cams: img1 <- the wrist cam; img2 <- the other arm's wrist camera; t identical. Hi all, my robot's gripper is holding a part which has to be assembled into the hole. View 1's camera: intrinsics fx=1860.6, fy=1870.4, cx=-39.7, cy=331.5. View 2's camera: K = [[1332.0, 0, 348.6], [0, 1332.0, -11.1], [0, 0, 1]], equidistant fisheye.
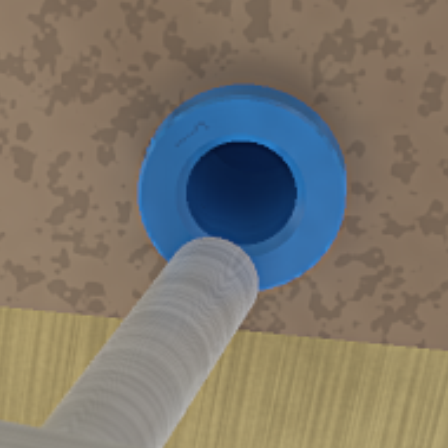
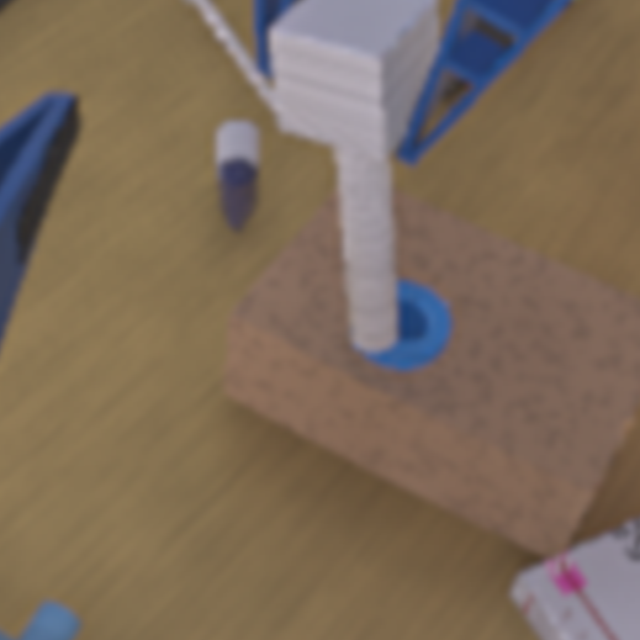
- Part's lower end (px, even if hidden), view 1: (215, 277)
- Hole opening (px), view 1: (240, 196)
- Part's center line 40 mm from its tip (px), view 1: (106, 432)
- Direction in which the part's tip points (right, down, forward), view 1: [0.36, -0.38, 0.85]
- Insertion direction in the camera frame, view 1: [0.20, -0.39, 0.90]
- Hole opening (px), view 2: (401, 317)
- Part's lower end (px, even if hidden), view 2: (374, 338)
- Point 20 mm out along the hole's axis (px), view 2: (414, 256)
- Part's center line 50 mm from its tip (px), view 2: (363, 159)
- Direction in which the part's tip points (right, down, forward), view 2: [0.06, 0.85, 0.53]
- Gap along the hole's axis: 1 mm
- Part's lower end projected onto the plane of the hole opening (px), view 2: (374, 340)
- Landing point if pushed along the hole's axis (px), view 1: (216, 274)
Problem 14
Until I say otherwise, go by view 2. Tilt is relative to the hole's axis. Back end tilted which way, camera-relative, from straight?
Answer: Away from the camera.
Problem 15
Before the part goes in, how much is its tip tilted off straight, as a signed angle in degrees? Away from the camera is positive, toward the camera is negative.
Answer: -3°
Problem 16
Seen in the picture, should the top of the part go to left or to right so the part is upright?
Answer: right
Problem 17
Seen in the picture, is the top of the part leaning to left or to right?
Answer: left
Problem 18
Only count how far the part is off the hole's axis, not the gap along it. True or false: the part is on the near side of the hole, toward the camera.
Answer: True
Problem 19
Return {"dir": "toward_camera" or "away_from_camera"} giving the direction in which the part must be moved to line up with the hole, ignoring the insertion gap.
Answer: {"dir": "away_from_camera"}
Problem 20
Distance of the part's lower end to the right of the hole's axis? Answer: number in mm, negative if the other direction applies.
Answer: -5
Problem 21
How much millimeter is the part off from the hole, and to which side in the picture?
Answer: 5 mm to the left
